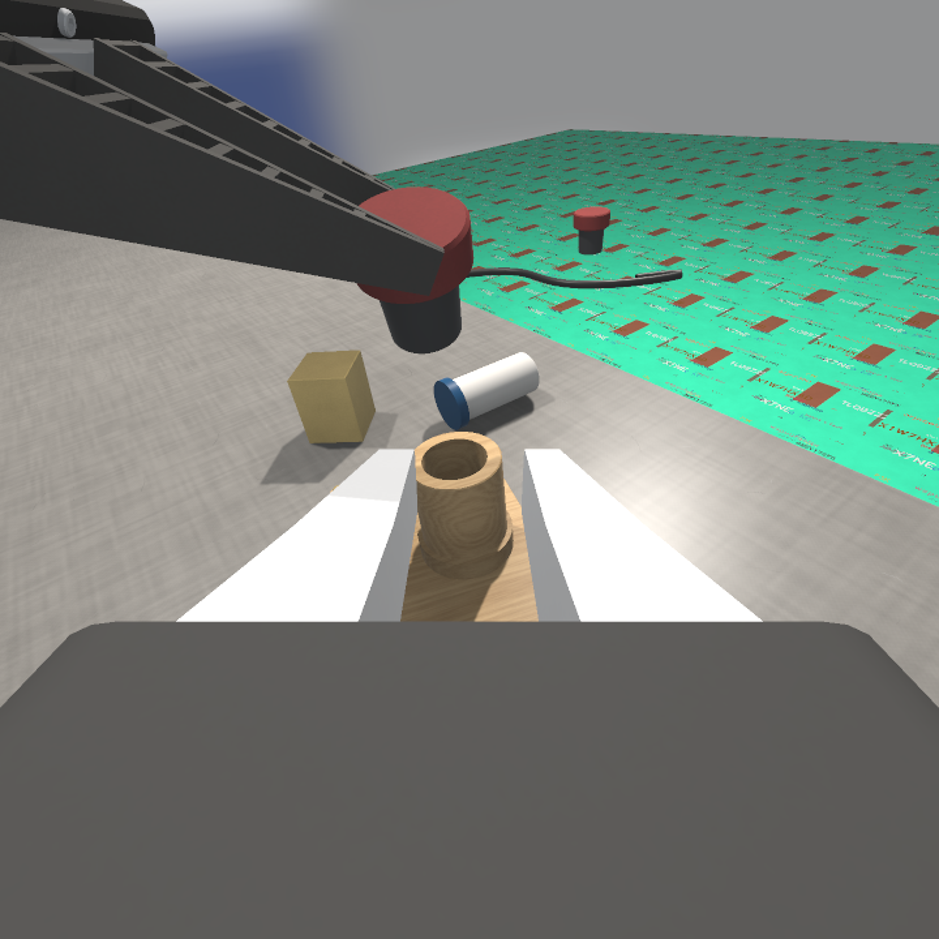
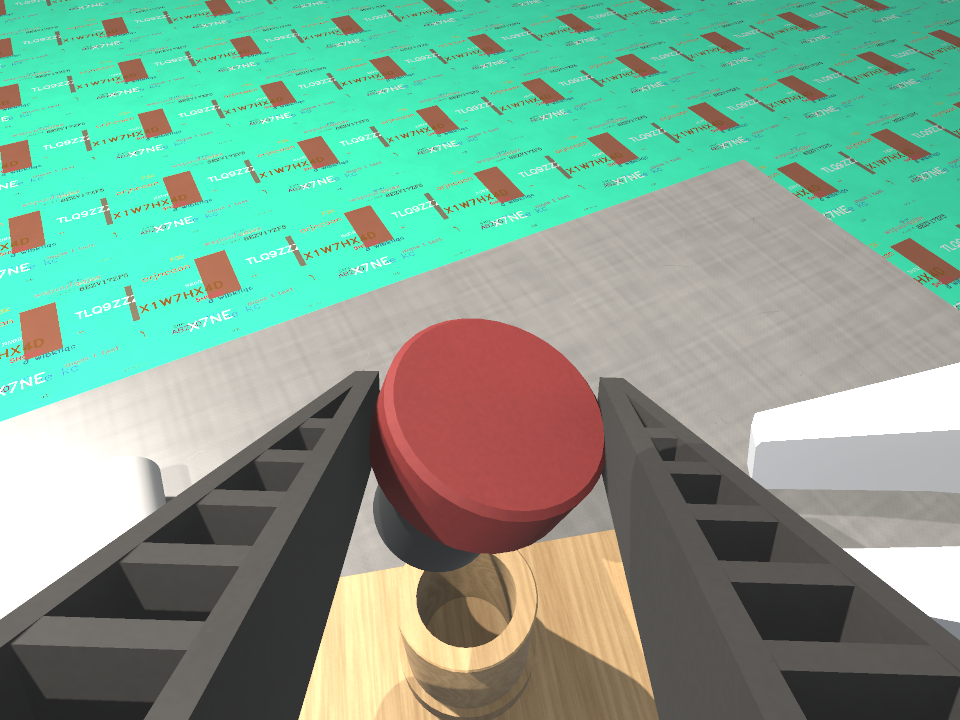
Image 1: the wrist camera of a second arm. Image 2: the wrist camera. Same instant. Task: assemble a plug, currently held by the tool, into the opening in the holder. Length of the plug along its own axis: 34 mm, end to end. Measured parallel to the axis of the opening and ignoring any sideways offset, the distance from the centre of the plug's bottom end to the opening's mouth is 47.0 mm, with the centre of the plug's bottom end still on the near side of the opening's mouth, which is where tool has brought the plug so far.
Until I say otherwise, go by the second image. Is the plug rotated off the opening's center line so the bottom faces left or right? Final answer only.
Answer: left
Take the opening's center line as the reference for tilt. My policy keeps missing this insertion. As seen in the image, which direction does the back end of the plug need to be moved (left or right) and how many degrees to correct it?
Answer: Left, 18 degrees
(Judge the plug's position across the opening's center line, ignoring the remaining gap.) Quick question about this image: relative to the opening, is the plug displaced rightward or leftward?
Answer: It's displaced leftward.
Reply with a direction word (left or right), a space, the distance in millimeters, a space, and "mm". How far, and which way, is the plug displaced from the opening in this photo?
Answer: left 5.3 mm
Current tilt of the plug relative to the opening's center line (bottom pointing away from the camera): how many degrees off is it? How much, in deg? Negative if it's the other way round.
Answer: 4
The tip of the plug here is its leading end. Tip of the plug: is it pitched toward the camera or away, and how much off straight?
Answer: Away, 4°
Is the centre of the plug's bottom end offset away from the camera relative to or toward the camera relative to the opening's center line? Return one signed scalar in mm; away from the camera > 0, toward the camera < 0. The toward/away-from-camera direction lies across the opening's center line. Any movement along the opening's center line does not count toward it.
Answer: -1.9
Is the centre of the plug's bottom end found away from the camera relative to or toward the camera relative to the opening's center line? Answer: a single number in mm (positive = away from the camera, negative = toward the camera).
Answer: -1.9
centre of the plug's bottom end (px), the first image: [426, 327]
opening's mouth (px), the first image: [454, 458]
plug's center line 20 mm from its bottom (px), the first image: [414, 271]
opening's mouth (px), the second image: [466, 595]
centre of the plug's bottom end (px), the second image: [434, 510]
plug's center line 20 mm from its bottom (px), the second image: [469, 456]
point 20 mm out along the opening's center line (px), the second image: [465, 560]
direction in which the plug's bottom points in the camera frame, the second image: [-0.32, 0.59, 0.74]
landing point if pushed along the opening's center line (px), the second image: [444, 605]
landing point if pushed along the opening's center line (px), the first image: [446, 451]
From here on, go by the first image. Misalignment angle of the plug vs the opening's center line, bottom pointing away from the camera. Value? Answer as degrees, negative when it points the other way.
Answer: 19
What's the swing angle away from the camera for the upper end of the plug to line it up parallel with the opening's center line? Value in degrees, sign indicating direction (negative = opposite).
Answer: 19
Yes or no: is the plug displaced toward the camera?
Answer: No
